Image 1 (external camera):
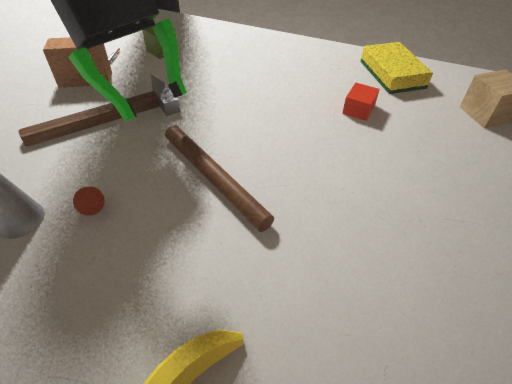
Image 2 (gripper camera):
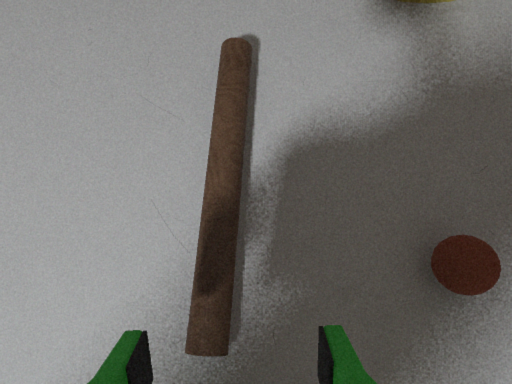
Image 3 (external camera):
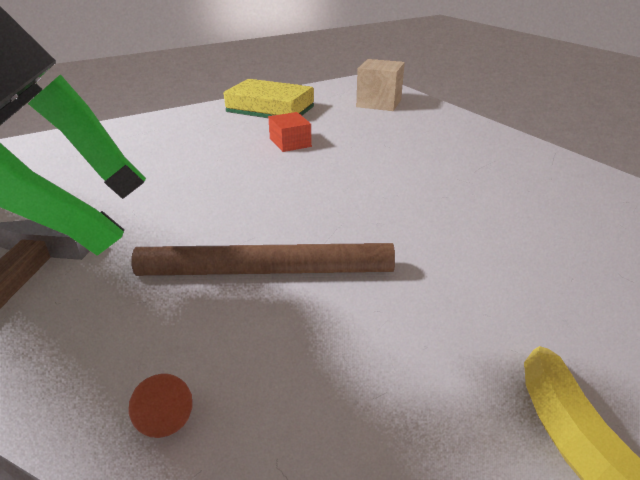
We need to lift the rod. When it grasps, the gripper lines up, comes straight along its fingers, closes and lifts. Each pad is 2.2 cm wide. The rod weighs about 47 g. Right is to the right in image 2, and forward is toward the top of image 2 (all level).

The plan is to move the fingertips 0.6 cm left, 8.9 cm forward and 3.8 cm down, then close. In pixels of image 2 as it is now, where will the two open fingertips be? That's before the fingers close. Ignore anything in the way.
[176, 174] and [286, 171]

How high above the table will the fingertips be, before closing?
2.6 cm

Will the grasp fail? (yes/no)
yes
